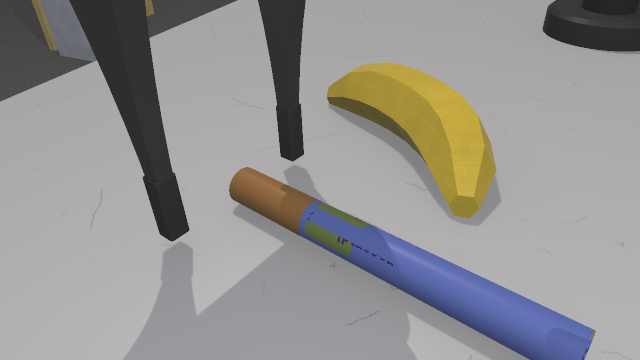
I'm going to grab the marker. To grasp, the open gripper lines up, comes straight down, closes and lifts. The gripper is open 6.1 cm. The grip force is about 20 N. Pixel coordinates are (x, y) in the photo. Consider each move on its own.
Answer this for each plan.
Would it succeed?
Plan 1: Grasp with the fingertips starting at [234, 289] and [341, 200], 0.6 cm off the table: Yes.
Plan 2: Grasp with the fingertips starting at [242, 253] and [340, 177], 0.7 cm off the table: Yes.
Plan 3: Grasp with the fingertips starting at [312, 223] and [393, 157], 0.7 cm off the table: No.
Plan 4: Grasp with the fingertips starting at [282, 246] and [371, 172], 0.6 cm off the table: Yes.
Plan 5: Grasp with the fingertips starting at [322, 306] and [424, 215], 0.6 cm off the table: Yes.
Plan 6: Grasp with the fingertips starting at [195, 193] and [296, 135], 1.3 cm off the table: No.
